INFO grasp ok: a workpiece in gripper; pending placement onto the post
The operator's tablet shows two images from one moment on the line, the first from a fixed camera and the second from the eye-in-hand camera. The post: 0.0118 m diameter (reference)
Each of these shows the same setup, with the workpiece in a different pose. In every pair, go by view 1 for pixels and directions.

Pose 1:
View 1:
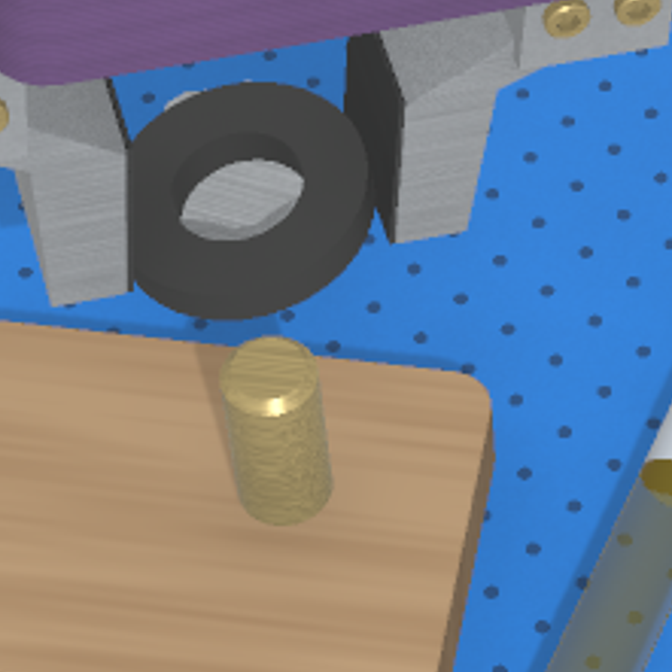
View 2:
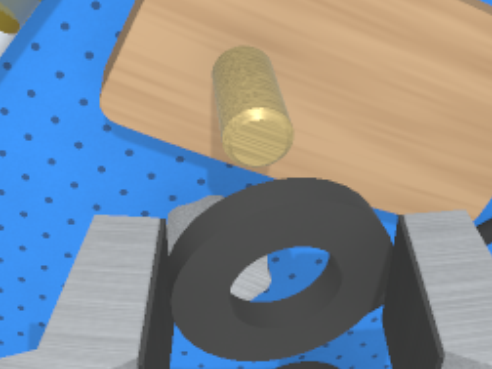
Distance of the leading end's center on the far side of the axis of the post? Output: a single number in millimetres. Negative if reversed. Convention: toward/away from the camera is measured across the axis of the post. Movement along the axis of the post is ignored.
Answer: 5

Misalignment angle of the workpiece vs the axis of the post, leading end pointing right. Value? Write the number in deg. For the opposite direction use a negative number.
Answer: 7

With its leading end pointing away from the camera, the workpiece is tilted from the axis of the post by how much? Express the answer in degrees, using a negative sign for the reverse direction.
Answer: 1
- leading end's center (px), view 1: (246, 213)

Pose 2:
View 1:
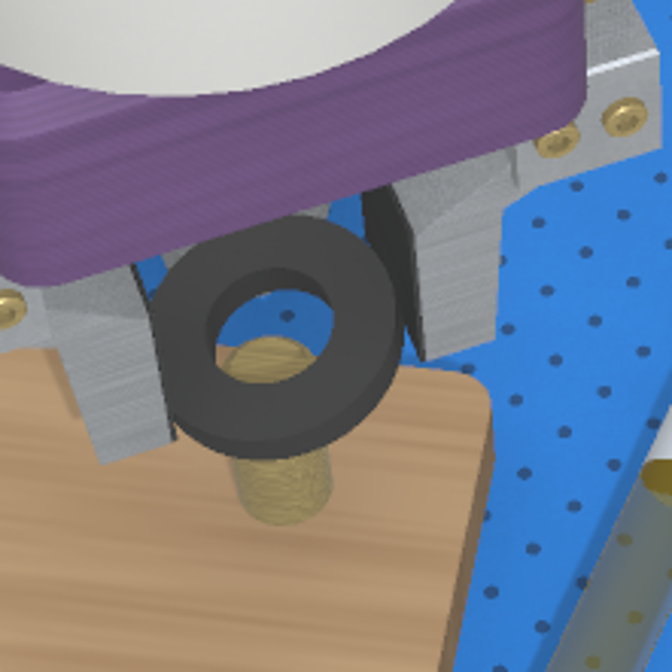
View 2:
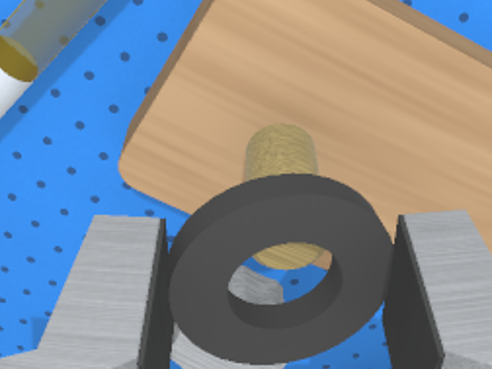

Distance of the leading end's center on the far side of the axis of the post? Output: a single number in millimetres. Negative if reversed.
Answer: 0

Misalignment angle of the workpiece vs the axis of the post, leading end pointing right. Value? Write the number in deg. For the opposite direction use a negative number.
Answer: 9

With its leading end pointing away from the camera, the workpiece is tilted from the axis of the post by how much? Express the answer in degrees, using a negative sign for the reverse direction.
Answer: 6
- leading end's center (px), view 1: (278, 347)
